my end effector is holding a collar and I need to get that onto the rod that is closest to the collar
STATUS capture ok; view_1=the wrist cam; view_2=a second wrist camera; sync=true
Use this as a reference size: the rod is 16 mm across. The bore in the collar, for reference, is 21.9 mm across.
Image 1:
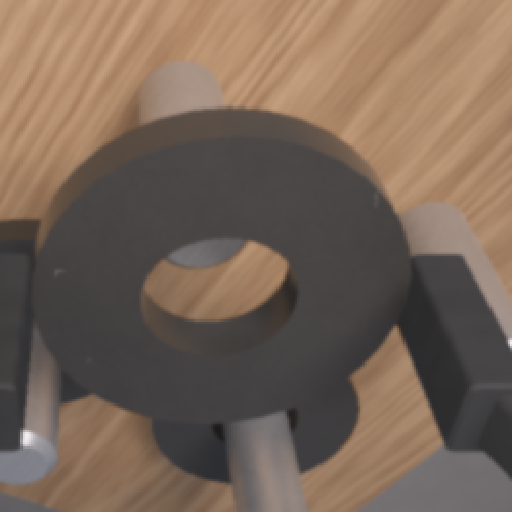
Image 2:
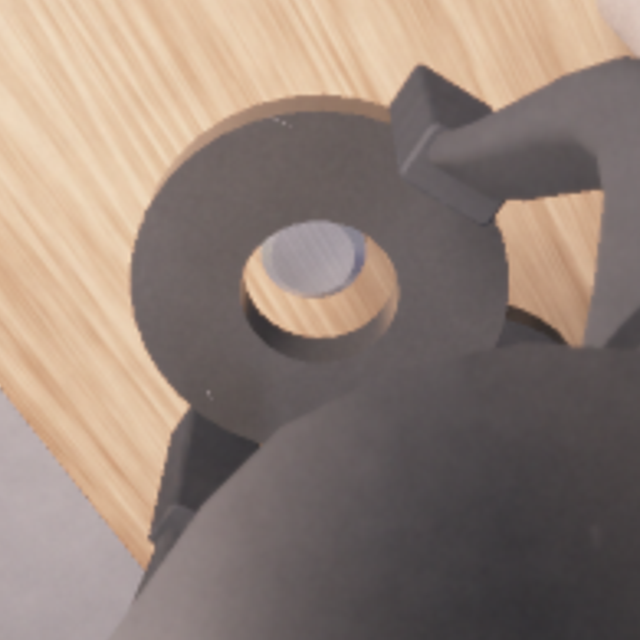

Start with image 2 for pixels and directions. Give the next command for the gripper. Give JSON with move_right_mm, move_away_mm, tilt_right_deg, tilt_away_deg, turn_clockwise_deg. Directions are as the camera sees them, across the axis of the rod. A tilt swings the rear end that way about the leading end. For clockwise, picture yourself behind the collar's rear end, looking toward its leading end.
{"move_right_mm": -1.1, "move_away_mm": 0.8, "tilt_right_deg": 0, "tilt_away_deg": 0, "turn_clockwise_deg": 0}
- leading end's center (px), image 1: (213, 266)
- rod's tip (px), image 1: (200, 236)
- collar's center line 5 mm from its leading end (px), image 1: (216, 288)
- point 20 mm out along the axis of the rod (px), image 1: (214, 326)
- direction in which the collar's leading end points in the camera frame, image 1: [0.00, -0.63, 0.78]
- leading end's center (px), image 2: (319, 270)
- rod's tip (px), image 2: (312, 256)
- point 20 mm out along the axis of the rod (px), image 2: (311, 319)
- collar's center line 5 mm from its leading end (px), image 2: (319, 286)
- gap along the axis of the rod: 7 mm
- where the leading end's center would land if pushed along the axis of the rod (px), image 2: (320, 251)
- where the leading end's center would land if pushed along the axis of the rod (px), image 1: (208, 238)
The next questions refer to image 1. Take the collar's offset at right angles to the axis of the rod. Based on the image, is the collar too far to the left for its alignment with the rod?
No
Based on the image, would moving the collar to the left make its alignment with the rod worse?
No
